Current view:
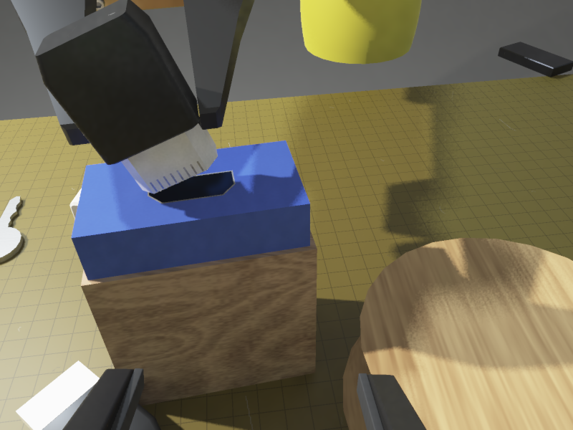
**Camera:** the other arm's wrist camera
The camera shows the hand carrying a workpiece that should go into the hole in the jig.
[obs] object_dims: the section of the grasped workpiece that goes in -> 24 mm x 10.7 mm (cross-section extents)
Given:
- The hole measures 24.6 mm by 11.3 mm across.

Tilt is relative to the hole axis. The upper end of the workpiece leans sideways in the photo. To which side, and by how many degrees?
Left, 20°
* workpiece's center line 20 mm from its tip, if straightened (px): (168, 108)
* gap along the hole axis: 5 mm
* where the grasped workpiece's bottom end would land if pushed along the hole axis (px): (183, 186)
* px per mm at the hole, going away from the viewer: 1.9
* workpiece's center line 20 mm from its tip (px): (142, 115)
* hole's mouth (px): (191, 187)
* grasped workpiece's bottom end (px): (180, 171)
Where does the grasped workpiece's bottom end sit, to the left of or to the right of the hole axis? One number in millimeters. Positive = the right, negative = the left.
-2
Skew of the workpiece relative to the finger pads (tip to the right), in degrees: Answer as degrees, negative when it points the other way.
20
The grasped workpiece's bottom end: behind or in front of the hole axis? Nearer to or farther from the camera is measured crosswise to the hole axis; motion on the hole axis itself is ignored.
behind
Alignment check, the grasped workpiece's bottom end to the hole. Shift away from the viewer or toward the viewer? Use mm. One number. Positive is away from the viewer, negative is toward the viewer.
-1
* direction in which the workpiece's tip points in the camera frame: [0.36, 0.68, 0.64]
